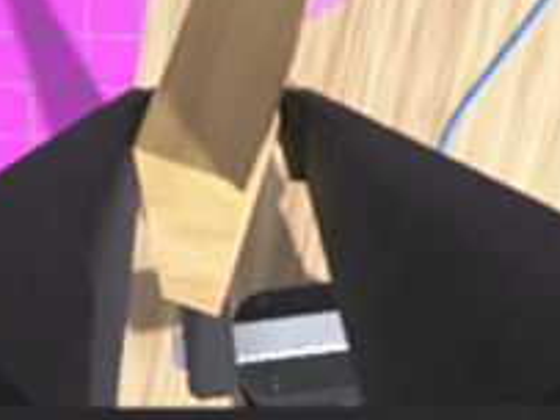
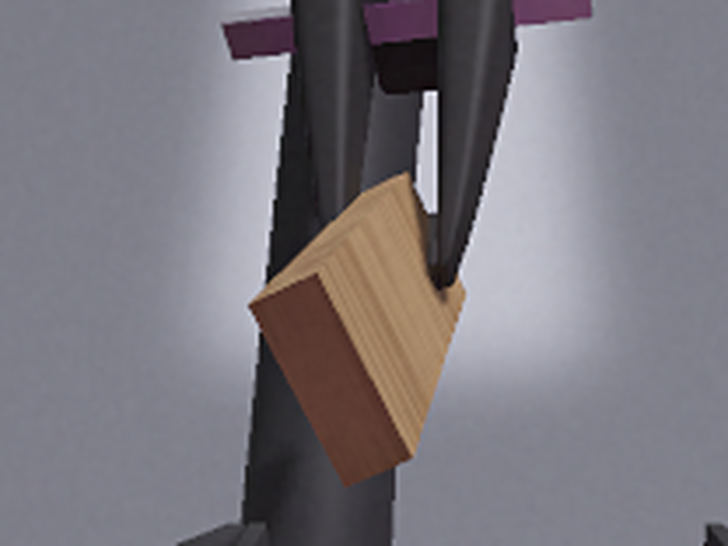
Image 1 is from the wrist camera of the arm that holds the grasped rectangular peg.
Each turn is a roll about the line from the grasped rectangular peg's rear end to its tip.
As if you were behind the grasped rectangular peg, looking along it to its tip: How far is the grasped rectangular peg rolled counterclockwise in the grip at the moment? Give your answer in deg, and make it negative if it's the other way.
-19
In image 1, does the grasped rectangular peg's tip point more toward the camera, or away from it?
away
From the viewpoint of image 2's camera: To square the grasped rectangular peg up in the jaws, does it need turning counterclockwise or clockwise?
clockwise
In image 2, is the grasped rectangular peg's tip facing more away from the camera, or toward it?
toward
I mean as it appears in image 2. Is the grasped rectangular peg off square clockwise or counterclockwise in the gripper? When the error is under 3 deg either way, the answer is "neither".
counterclockwise
